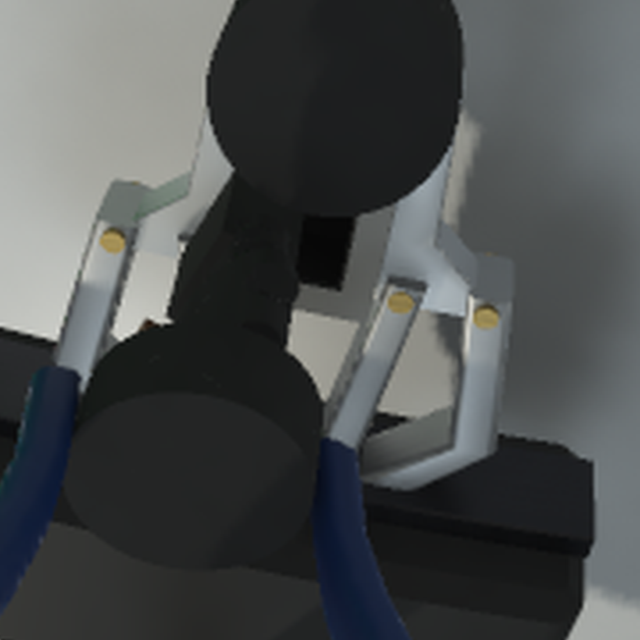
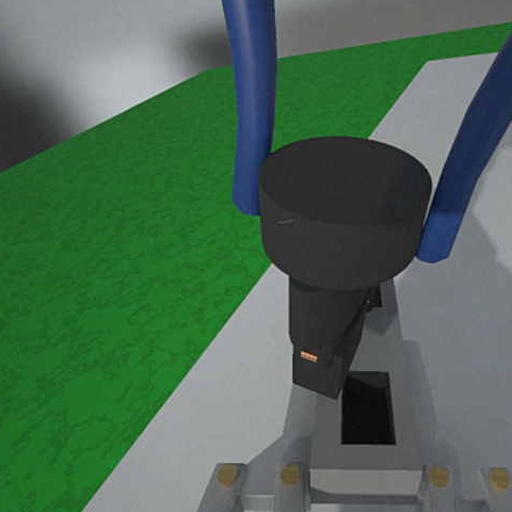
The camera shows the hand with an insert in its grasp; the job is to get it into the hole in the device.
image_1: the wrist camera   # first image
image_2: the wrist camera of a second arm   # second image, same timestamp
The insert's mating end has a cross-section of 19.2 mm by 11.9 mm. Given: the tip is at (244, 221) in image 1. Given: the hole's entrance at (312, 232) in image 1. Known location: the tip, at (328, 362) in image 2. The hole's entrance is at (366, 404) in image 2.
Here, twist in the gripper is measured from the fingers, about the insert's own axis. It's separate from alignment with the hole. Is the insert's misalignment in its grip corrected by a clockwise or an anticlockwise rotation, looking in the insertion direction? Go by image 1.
Anticlockwise
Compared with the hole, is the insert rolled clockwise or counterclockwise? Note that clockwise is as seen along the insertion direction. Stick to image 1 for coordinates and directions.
clockwise
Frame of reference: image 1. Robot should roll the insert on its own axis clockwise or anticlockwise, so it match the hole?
anticlockwise
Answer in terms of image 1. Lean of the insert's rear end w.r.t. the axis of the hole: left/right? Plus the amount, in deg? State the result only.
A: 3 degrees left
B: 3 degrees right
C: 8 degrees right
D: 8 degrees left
B
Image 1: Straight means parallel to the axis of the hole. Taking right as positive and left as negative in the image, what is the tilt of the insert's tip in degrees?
-3°
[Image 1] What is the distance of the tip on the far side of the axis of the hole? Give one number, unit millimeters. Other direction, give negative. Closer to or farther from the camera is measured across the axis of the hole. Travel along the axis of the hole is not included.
-5.0
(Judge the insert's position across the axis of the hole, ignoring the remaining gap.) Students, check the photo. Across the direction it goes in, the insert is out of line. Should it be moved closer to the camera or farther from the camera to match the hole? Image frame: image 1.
Farther
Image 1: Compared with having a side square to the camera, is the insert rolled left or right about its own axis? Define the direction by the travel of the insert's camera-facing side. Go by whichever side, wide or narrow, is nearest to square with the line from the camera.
right
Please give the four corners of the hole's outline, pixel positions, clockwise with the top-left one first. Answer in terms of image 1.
(284, 174), (360, 189), (338, 288), (266, 273)
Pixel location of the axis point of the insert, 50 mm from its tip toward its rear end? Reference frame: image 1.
(195, 447)
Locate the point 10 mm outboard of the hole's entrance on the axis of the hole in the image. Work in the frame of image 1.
(304, 266)
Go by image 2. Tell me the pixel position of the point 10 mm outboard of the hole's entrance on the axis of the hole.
(369, 380)
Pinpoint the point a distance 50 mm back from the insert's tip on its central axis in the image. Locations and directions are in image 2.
(344, 204)
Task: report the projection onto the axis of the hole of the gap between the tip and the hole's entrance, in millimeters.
9.5 mm
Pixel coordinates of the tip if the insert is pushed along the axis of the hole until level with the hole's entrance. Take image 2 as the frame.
(328, 384)
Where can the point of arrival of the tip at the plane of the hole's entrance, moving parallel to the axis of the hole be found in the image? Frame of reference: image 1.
(254, 190)
